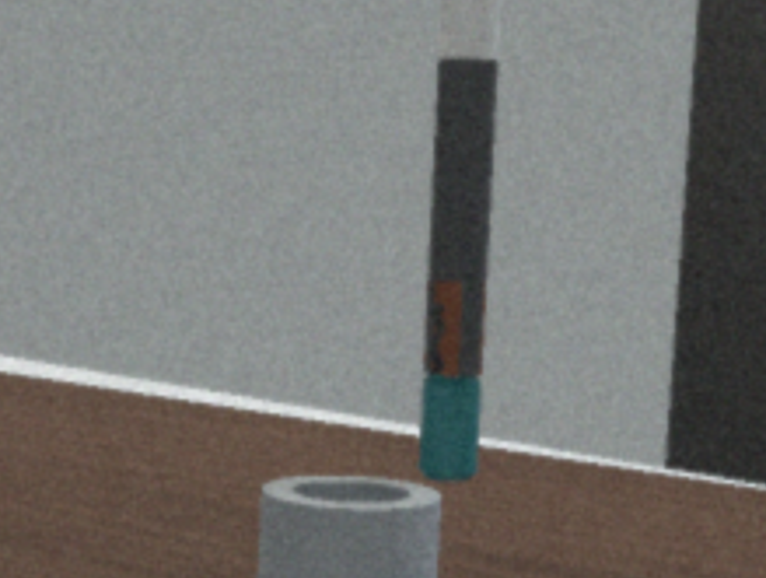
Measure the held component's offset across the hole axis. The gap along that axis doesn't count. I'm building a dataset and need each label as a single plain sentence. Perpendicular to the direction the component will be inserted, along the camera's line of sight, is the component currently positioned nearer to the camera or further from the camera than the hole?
It is positioned further from the camera.
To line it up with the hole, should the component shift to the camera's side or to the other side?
the camera's side
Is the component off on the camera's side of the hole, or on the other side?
the other side
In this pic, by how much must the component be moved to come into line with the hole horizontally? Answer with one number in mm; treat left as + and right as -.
+11.5 mm
